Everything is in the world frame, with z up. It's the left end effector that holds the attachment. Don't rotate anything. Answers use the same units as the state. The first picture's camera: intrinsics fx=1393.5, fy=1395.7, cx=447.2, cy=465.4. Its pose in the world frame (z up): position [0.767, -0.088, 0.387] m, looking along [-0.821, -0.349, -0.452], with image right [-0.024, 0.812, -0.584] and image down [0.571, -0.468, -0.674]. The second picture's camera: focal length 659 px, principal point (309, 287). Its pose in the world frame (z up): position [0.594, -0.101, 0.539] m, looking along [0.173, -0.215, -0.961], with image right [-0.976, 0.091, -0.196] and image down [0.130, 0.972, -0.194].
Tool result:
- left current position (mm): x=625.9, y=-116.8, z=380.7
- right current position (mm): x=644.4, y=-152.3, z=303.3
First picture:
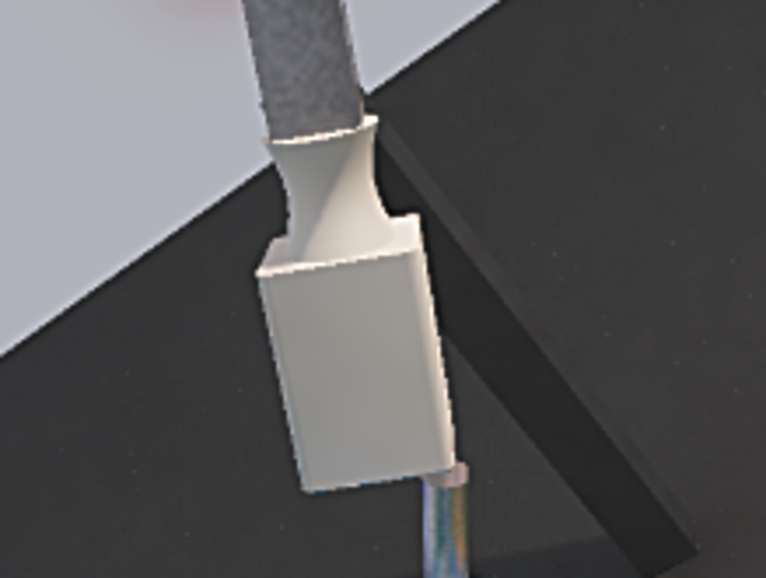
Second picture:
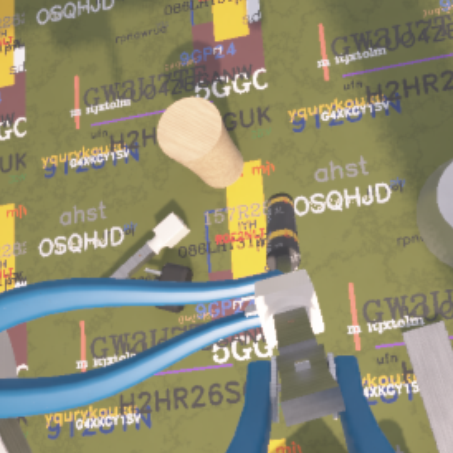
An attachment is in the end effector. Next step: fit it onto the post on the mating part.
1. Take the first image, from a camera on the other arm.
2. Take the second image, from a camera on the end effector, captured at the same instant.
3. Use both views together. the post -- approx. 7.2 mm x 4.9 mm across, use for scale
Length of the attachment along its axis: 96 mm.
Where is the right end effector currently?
x=644.4, y=-152.3, z=303.3
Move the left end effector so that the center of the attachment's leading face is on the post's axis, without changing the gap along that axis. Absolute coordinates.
x=627.2, y=-111.0, z=376.9
